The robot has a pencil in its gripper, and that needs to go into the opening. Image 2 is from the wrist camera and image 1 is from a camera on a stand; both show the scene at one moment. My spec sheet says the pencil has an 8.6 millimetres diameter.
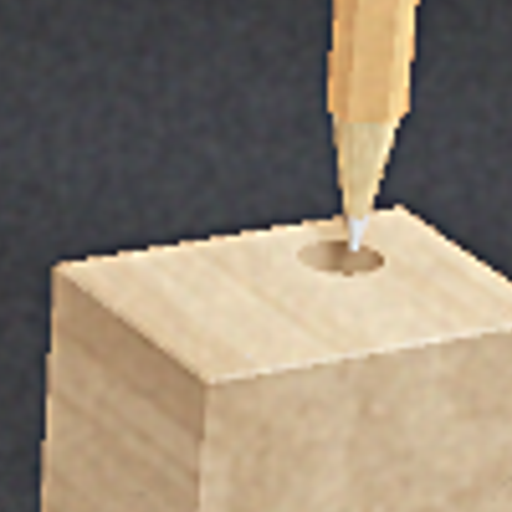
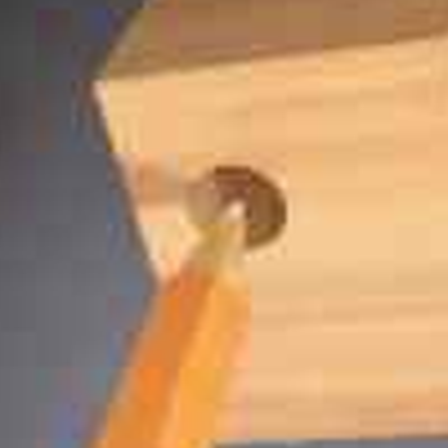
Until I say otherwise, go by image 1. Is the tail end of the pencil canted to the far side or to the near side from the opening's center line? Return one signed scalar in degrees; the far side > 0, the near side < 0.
0.0
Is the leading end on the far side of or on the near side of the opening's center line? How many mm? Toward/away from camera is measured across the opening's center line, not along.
0.2 mm to the far side
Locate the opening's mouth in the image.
(340, 257)
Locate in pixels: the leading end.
(353, 248)
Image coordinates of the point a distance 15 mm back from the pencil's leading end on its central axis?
(365, 119)
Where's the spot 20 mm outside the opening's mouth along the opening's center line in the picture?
(356, 85)
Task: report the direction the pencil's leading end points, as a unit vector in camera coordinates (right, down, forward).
[-0.06, 0.86, 0.51]
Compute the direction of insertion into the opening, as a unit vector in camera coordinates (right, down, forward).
[-0.06, 0.86, 0.51]
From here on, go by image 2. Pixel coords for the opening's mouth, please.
(236, 209)
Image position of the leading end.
(237, 204)
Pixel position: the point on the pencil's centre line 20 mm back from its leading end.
(190, 342)
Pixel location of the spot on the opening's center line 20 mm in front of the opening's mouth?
(190, 345)
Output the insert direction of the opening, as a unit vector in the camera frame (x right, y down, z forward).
[0.23, -0.56, 0.80]
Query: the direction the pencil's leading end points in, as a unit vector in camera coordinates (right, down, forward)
[0.23, -0.56, 0.80]
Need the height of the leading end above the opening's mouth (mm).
1.1
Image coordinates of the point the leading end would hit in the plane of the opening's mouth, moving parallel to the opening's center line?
(239, 197)
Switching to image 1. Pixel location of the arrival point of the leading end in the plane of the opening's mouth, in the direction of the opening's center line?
(352, 258)
